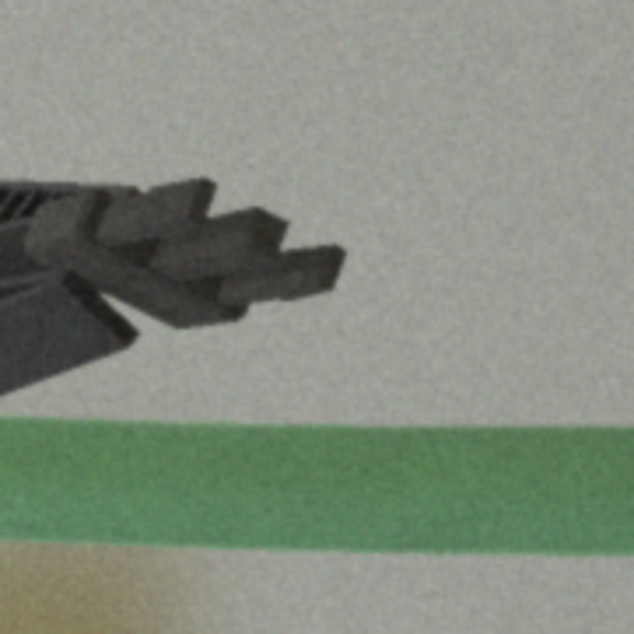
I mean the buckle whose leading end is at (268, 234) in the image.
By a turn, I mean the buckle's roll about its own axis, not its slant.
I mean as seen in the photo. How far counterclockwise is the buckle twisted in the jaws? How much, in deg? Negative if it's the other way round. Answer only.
+16.9
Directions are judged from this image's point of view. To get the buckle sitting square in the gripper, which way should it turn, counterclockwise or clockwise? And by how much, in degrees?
16.9° clockwise
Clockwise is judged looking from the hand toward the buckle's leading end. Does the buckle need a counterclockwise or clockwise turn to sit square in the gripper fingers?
Counterclockwise
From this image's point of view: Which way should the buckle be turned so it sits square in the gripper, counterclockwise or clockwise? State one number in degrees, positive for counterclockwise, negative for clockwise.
-16.9
